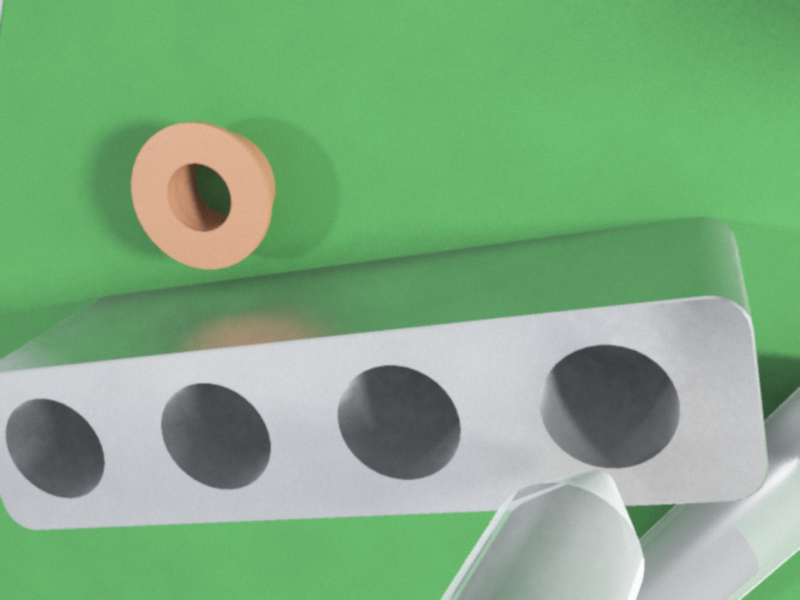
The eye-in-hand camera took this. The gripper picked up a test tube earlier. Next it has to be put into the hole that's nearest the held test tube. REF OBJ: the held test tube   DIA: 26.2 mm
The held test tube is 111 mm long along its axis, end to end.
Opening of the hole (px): (608, 408)
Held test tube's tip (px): (598, 485)
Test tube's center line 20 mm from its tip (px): (570, 540)
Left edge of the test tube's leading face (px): (581, 480)
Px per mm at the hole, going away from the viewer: 4.6
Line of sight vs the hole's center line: 26.6 degrees
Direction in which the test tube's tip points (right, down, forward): [0.42, -0.31, 0.85]
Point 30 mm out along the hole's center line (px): (597, 487)
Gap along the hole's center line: 11 mm
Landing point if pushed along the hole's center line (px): (601, 457)
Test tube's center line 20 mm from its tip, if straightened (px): (589, 545)

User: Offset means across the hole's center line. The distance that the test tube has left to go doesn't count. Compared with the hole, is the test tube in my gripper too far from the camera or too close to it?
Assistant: It's too far from the camera.

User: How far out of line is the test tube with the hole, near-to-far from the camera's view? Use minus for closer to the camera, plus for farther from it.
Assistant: +11 mm

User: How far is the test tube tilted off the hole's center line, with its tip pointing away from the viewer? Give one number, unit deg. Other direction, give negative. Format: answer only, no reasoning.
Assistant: 0.0

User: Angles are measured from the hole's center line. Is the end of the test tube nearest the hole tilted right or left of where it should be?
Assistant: right
